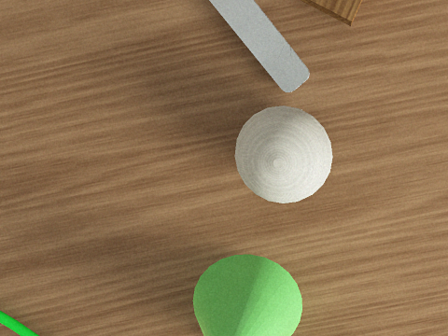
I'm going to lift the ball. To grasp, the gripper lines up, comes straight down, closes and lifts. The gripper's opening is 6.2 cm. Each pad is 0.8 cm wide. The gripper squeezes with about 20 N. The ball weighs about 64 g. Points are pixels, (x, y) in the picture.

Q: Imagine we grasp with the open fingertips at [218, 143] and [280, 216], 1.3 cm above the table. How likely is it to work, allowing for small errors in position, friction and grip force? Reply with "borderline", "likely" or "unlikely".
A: unlikely
